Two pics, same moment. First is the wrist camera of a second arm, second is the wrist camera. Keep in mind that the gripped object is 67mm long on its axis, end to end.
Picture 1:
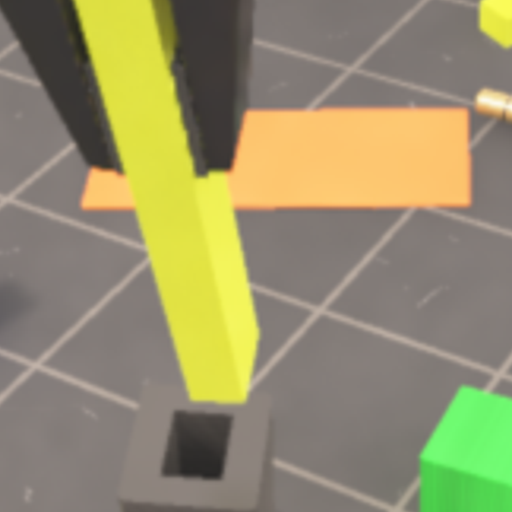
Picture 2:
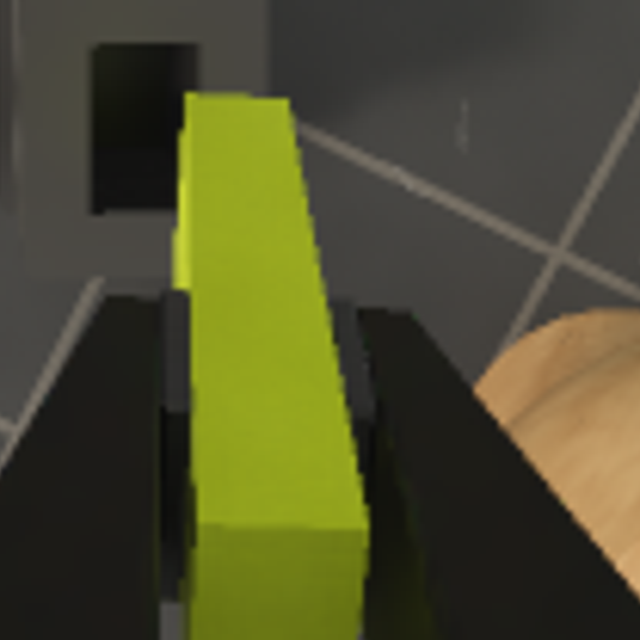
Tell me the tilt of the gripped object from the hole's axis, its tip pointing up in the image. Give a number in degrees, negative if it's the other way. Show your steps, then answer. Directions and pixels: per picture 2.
Tip at (230, 175)
50 mm back along its center line: (257, 478)
If it were straight, that would be at (358, 366)
The difference has a component of 108.7 px down in the image
At about 16.5 px/mm, that's 108.7 / 16.5 = 6.6 mm
Its tail end leans asin(6.6 / 50) = 8° that way, so its tip points up in the image
Answer: 8
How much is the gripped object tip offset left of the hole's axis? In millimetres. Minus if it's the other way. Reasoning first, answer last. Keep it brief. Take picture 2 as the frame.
Tip at (230, 175), hole at (144, 129)
Gap along the axis ≈ 17.2 mm
Pushed straight in, it lands at (204, 134)
Its miss has a component of 59.5 px right
Scale that way ≈ 11.02 px/mm
Offset = 59.5 / 11.02 = 5.4 mm
Answer: -5.4
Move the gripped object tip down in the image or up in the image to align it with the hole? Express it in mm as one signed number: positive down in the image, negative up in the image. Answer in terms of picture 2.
-0.7
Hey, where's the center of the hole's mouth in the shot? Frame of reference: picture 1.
(197, 444)
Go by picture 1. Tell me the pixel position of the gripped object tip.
(225, 367)
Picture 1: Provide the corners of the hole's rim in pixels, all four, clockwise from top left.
(173, 410), (233, 414), (222, 481), (159, 475)
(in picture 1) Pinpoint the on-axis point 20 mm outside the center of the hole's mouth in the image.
(189, 346)
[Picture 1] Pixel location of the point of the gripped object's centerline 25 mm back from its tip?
(193, 237)
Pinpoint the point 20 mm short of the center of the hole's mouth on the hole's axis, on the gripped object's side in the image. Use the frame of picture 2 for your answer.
(168, 177)
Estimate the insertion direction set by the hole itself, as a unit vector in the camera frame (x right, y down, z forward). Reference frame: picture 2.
[-0.23, -0.15, 0.96]
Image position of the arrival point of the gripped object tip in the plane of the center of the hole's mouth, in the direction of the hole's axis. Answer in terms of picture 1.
(229, 449)
